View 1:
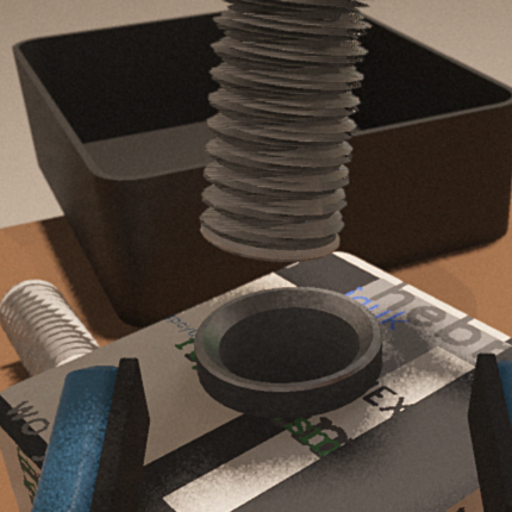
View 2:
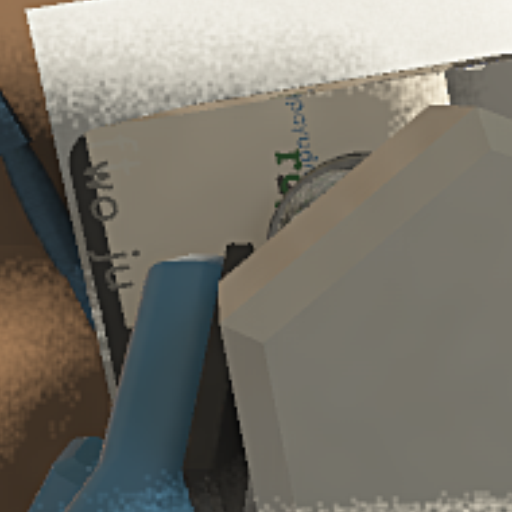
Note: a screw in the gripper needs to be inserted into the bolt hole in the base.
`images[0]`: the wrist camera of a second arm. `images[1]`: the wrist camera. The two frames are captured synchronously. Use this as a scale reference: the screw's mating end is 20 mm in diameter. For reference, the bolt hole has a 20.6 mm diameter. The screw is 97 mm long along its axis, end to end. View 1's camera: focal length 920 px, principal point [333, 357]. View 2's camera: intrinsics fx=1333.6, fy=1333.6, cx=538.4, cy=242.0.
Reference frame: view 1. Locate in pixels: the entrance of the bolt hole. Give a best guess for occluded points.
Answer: [288, 332]
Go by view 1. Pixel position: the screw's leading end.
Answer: [270, 238]
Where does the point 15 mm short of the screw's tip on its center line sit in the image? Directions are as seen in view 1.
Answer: [281, 130]
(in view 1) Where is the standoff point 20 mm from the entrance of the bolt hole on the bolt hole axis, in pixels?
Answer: [280, 206]
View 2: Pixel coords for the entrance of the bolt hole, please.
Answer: [365, 255]
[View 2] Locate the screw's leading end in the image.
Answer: [354, 245]
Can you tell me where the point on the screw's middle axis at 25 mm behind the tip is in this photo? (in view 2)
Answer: [378, 270]
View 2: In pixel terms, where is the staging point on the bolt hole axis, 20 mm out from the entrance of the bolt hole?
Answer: [348, 283]
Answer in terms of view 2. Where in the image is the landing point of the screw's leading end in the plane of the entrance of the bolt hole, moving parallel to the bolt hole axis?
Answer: [365, 229]
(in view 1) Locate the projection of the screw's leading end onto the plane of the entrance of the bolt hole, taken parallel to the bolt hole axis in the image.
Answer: [276, 321]
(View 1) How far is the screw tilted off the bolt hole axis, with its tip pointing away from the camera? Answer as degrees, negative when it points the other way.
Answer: -8.4
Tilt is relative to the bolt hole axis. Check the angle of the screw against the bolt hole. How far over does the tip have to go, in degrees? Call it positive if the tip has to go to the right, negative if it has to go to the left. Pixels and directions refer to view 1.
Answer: +9.6°
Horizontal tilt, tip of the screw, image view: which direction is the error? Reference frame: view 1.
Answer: Left
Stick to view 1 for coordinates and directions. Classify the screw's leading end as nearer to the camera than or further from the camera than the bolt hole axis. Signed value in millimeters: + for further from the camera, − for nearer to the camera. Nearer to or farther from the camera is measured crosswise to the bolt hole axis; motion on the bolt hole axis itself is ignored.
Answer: 3.2
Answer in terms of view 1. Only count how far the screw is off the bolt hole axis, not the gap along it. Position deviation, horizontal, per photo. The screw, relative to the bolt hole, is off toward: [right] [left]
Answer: Left
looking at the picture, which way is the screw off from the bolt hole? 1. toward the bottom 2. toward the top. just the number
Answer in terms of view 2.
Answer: 2
